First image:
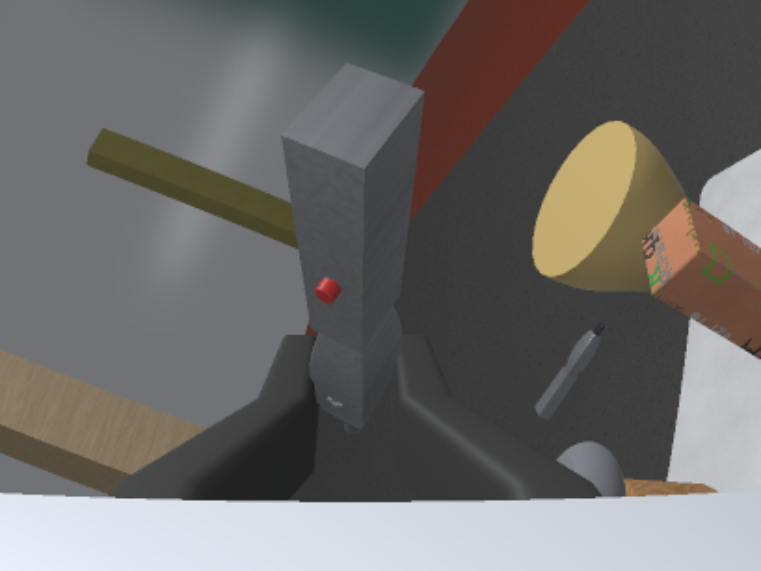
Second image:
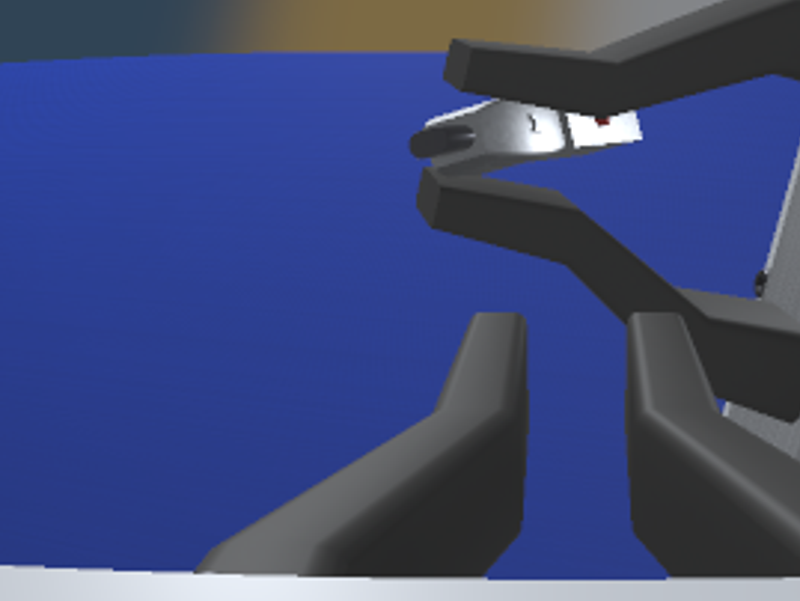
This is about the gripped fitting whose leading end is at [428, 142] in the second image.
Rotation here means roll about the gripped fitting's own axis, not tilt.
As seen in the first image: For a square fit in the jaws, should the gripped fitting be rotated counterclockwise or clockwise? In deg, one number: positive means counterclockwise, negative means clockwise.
29.7
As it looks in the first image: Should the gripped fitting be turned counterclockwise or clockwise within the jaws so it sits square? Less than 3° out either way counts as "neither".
counterclockwise
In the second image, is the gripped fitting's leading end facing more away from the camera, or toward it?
toward
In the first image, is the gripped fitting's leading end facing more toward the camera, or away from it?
away
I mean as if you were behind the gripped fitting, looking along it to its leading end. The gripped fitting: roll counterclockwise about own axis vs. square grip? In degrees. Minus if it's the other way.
-29.7
